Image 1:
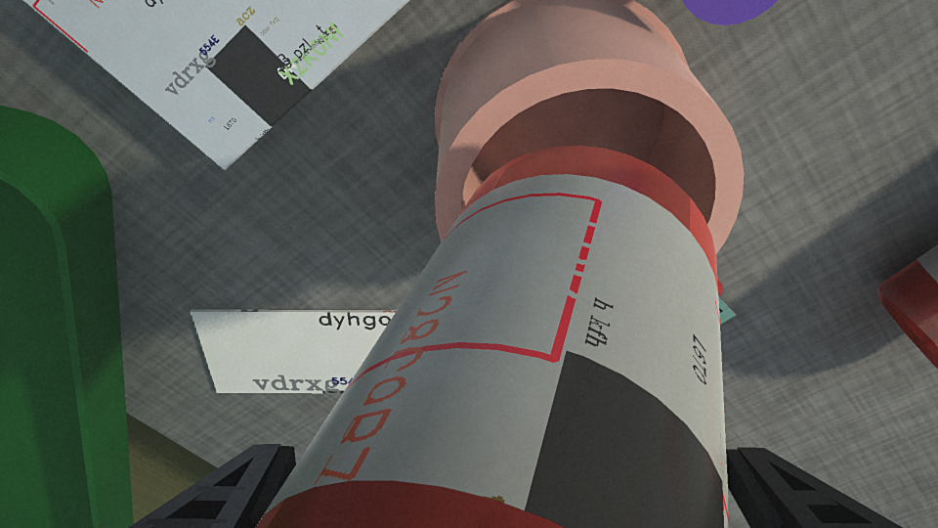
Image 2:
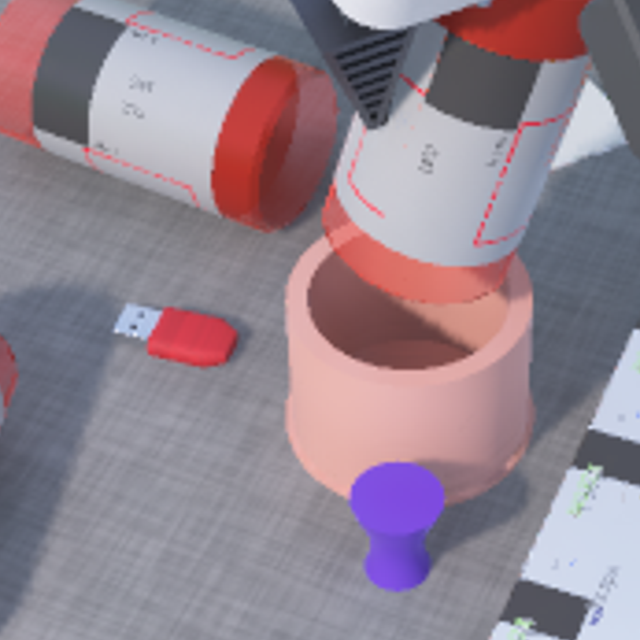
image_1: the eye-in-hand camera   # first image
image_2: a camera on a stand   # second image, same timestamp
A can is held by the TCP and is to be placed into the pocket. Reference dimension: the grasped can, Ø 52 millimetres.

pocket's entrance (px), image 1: [586, 209]
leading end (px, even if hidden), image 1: [580, 262]
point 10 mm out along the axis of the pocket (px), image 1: [593, 234]
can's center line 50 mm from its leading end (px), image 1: [529, 442]
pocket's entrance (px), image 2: [409, 296]
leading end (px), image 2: [414, 243]
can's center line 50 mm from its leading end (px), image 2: [469, 95]
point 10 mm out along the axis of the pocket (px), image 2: [408, 269]
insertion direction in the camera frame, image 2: [0.04, 0.66, 0.75]
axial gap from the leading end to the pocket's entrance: 16 mm
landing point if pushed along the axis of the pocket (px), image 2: [414, 285]
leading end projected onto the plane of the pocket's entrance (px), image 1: [570, 221]
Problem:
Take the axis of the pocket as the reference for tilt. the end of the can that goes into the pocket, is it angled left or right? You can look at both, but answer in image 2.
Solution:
left
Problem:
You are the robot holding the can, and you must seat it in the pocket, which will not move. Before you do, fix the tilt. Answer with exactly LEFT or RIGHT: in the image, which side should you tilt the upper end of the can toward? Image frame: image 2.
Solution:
LEFT
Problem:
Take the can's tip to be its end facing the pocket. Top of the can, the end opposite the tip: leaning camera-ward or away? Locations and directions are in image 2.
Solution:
Away
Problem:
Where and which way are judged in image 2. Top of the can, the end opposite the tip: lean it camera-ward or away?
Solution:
Camera-ward
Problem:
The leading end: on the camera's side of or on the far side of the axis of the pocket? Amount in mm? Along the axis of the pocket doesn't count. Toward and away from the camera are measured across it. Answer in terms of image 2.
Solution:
far side, 4 mm
